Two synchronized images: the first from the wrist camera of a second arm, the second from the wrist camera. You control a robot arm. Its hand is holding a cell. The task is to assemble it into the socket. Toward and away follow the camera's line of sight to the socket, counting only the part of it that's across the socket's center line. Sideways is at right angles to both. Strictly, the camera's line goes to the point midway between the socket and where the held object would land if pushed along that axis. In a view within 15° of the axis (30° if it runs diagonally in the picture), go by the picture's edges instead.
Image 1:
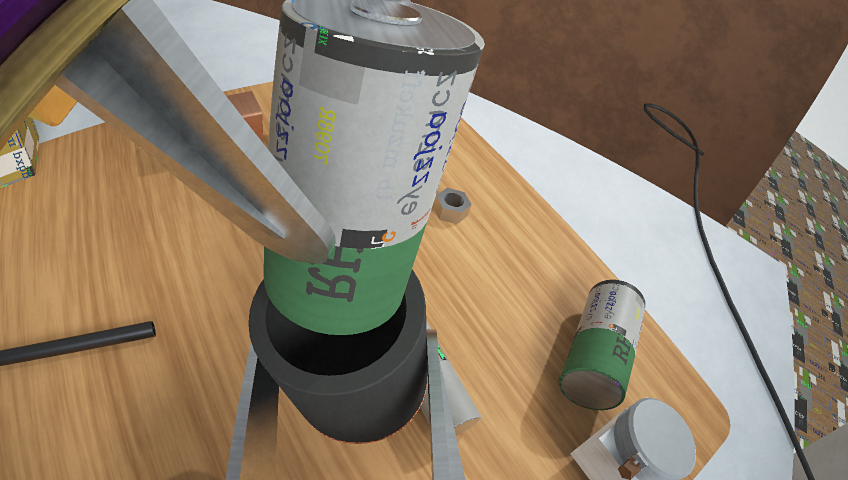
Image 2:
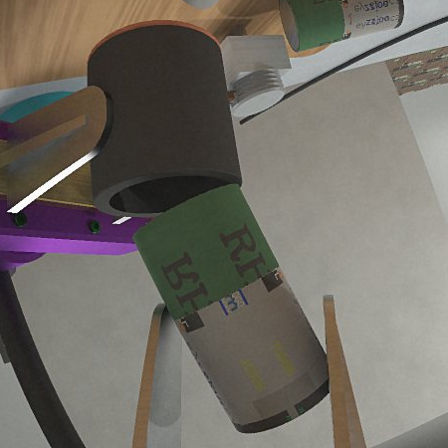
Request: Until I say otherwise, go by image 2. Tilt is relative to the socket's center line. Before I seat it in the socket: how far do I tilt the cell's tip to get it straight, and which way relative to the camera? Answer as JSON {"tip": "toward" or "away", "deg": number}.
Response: {"tip": "away", "deg": 6}

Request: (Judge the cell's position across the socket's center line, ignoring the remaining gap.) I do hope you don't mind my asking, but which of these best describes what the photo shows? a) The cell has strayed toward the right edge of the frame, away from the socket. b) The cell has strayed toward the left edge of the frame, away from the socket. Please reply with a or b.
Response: a

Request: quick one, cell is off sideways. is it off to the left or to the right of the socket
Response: to the right

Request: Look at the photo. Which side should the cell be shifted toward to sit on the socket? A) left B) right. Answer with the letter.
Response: A

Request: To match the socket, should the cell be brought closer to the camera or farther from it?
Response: Farther

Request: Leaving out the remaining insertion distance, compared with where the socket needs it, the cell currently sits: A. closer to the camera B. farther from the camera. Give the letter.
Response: A

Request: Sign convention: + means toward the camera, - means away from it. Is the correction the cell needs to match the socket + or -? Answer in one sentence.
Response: The correction is -.

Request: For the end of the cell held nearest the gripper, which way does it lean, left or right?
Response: right

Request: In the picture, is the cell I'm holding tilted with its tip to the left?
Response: Yes
